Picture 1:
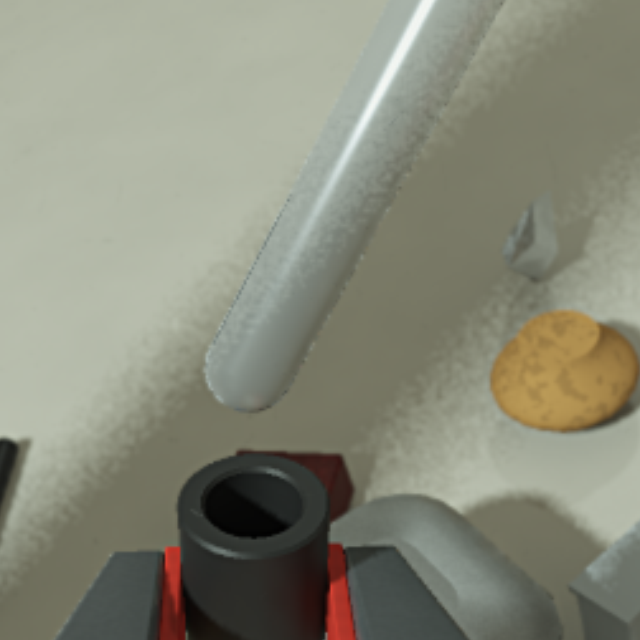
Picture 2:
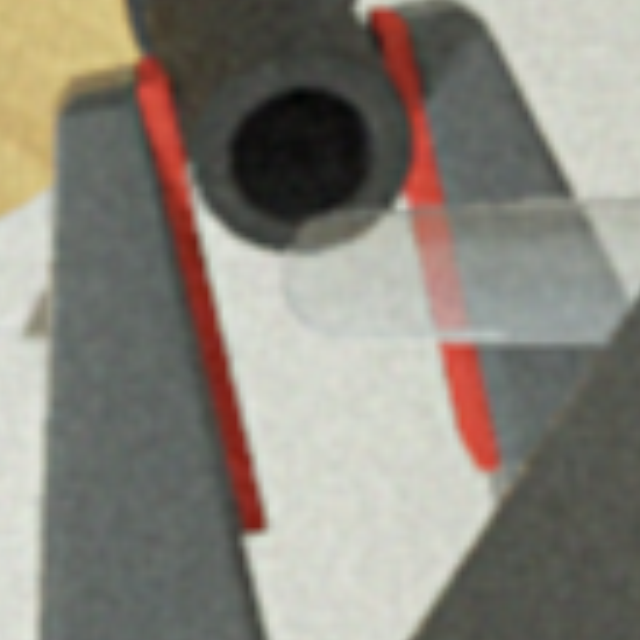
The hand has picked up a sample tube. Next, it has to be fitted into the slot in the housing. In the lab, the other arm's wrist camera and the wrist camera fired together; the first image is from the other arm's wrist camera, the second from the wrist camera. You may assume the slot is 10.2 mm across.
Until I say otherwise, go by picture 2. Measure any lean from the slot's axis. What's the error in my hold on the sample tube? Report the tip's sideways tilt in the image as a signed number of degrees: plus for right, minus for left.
-30°

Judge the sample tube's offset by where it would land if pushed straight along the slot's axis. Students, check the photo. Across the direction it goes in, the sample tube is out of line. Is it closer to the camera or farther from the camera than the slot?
Farther

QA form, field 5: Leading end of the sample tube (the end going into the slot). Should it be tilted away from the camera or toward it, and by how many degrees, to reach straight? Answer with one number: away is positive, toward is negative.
-13°

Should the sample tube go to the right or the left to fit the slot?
It should go to the right.

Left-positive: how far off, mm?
2.4 mm
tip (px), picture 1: (230, 404)
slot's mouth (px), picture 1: (253, 501)
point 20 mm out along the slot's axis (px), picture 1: (251, 346)
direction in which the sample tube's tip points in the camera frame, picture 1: [-0.44, 0.81, 0.38]
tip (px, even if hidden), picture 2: (312, 276)
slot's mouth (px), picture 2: (305, 155)
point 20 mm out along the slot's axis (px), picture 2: (349, 265)
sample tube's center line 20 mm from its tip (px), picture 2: (487, 272)
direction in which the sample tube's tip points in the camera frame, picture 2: [-0.70, 0.08, 0.71]
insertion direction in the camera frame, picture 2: [-0.35, -0.31, 0.89]
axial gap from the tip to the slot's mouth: 15.0 mm
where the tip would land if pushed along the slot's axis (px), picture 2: (282, 192)
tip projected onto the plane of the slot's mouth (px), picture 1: (233, 517)
